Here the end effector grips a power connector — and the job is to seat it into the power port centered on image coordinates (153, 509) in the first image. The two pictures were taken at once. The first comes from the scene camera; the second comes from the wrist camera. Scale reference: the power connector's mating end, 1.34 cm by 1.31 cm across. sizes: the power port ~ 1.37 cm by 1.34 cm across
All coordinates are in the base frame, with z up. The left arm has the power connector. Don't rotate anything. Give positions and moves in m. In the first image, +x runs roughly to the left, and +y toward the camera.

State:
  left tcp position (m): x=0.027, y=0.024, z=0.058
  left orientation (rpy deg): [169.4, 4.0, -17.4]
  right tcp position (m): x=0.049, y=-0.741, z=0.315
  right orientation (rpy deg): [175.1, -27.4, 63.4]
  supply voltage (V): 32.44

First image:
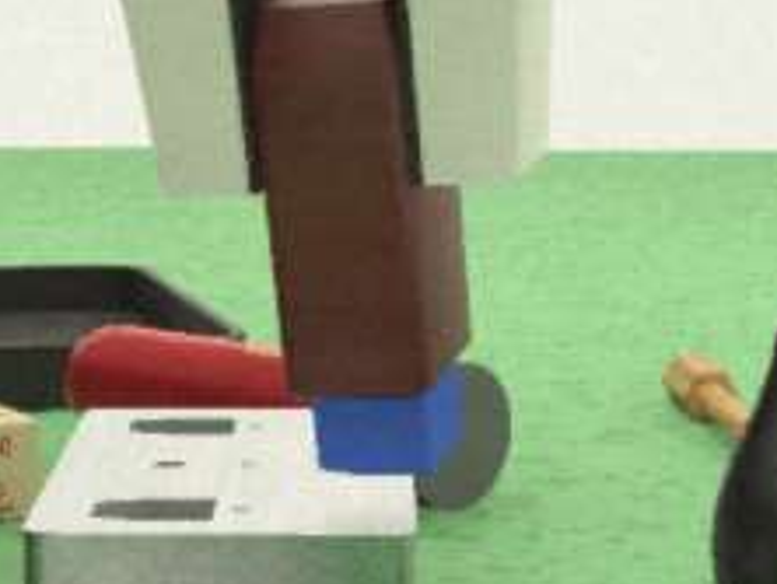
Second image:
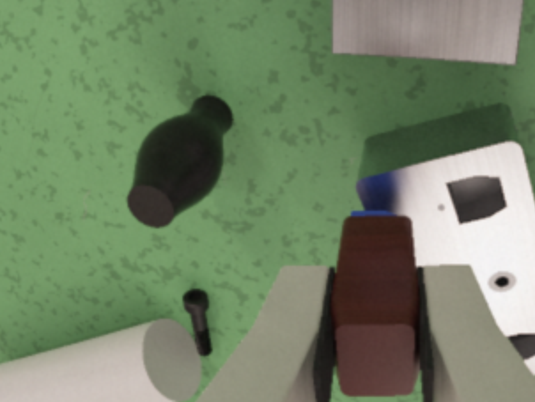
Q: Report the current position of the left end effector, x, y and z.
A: x=0.027, y=0.024, z=0.058

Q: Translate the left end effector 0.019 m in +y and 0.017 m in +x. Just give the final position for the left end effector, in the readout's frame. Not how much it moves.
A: x=0.044, y=0.043, z=0.058
